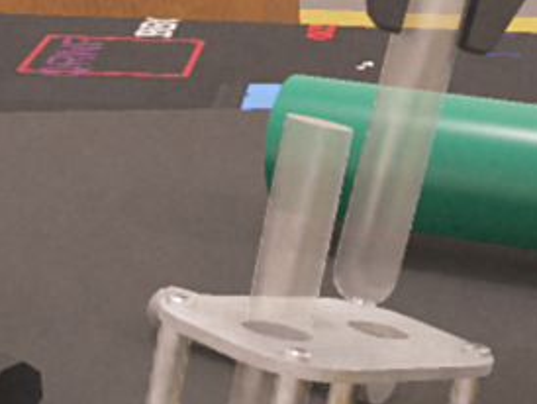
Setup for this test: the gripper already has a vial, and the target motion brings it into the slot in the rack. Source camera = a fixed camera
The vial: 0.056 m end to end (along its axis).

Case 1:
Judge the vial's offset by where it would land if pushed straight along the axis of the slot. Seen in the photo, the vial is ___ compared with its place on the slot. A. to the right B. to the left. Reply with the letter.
B
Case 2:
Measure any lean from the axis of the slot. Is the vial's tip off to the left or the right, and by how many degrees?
The left, 2°
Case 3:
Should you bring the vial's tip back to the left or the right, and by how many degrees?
The right, 2°
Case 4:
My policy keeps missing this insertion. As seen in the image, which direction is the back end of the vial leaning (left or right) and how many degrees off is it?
Right, 2 degrees
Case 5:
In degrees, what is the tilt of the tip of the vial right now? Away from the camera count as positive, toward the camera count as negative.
+4°
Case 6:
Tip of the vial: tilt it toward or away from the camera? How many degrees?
Toward, 4°
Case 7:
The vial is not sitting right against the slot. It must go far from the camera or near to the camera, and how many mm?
Far from the camera, by 9 mm.
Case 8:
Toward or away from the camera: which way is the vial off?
Toward the camera
